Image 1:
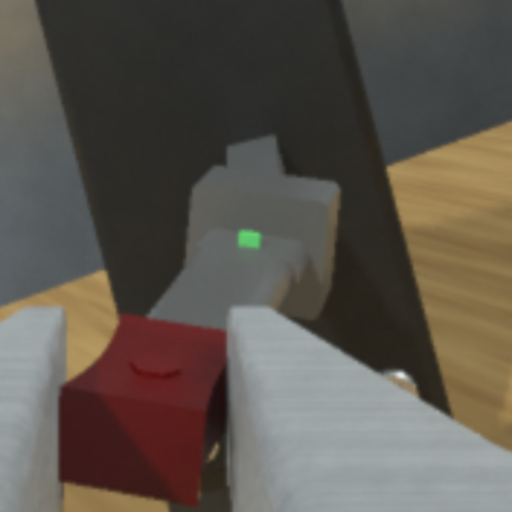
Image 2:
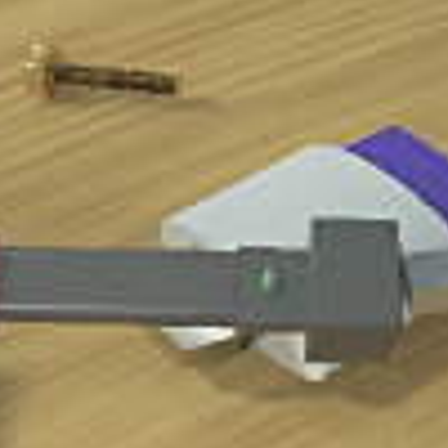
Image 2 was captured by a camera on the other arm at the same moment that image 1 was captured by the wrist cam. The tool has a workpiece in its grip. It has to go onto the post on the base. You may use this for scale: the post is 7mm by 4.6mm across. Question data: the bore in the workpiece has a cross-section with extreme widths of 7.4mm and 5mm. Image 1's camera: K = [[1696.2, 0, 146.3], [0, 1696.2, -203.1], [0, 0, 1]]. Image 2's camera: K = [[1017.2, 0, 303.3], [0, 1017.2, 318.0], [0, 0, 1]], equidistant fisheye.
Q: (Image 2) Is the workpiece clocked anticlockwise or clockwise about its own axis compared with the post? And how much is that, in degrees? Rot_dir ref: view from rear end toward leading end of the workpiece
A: Clockwise, 20°
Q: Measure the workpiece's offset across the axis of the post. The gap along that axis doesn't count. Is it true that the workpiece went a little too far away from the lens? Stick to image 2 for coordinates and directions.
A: No
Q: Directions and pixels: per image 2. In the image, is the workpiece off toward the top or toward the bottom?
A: Bottom
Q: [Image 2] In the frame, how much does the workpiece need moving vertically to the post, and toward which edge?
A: 0.9 mm, toward the top edge
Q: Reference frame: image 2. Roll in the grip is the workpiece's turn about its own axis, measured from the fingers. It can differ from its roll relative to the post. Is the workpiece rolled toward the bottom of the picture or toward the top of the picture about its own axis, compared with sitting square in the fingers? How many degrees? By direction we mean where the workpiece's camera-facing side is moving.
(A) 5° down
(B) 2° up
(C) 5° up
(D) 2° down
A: A
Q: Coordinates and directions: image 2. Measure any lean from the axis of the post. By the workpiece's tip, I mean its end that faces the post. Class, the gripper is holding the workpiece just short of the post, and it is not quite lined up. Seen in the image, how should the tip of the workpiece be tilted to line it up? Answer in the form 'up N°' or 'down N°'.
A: up 9°
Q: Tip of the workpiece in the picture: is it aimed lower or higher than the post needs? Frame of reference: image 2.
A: lower
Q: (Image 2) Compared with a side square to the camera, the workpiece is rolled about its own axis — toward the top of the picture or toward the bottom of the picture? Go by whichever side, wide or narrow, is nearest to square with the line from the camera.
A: Up
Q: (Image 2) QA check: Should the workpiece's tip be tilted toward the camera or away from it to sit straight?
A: The tip should be tilted 4° away from the camera.
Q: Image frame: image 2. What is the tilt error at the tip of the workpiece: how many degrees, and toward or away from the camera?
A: 4° toward the camera
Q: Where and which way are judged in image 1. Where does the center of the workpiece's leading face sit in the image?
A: [270, 228]
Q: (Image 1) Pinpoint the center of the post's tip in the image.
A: [258, 227]
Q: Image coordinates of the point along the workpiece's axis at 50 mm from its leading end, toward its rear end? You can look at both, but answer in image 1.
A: [186, 355]
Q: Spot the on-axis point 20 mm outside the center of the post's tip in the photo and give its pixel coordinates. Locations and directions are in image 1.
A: [261, 273]
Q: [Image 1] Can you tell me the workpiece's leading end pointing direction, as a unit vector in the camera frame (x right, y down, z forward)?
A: [0.22, 0.02, 0.98]
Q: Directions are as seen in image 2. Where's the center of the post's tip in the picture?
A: [405, 284]
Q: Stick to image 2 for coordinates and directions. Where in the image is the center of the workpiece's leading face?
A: [394, 293]
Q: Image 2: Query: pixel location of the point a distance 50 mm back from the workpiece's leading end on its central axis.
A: [13, 284]
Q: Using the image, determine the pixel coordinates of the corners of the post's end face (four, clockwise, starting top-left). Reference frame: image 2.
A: [399, 253], [413, 290], [410, 315], [397, 279]
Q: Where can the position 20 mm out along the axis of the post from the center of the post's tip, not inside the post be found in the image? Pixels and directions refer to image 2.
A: [254, 304]
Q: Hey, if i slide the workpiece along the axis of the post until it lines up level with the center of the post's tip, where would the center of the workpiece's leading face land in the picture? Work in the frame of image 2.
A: [407, 291]
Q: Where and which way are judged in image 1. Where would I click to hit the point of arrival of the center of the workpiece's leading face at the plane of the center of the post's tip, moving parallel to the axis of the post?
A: [269, 224]
